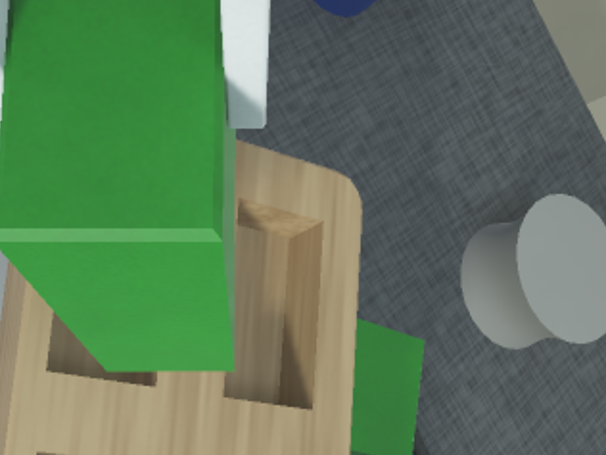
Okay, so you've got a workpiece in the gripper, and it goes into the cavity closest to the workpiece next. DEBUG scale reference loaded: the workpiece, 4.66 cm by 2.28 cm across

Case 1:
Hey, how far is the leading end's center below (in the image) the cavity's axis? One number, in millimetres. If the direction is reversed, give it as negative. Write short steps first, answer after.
Leading end at (173, 249), cavity at (114, 270)
Gap along the axis ≈ 28.6 mm
Pushed straight in, it lands at (121, 282)
Its miss has a component of 11.3 px toward the bottom of the picture
Scale that way ≈ 4.51 px/mm
Offset = 11.3 / 4.51 = 2.5 mm
So: 2.5
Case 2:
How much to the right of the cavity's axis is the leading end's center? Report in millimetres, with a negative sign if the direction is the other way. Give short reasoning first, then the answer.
Leading end at (173, 249), cavity at (114, 270)
Gap along the axis ≈ 28.6 mm
Pushed straight in, it lands at (121, 282)
Its miss has a component of 7.4 px to the right
Scale that way ≈ 4.45 px/mm
Offset = 7.4 / 4.45 = 1.7 mm
So: 1.7
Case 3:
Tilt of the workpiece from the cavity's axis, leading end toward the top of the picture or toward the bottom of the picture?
down
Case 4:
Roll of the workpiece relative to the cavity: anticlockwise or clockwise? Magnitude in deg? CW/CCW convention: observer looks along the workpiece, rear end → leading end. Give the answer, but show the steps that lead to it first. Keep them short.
Across its leading end, its midline runs from (117, 249) to (230, 249)
Matched to the cavity, that would run from (117, 246) to (229, 253)
So it's rolled about 4° anticlockwise
So: 4 deg anticlockwise
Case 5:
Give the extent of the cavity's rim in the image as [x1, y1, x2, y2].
[46, 151, 175, 387]
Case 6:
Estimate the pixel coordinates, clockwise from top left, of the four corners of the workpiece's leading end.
(121, 138), (230, 138), (229, 367), (113, 367)
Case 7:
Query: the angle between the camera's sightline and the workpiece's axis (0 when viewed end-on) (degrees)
21
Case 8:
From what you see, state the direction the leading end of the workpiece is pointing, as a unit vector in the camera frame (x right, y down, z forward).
[0.00, 0.20, 0.98]
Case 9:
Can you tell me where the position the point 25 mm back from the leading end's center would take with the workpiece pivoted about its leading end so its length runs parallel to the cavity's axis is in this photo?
(236, 210)
